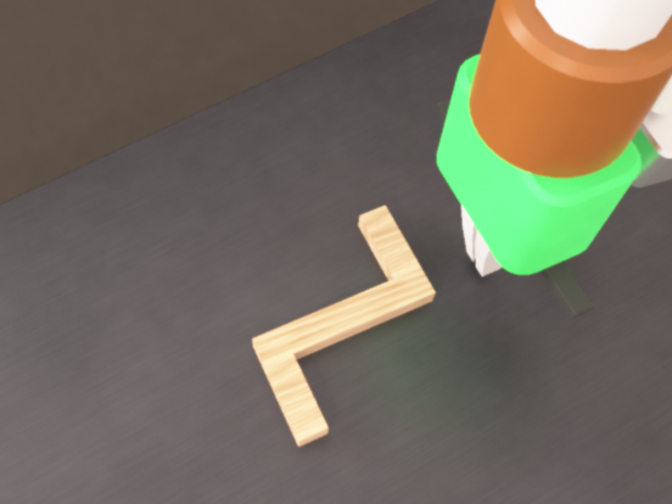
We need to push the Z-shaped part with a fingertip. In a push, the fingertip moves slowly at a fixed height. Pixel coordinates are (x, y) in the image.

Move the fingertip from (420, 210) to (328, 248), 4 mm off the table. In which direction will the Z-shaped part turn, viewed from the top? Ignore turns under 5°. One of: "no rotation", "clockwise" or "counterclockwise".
counterclockwise
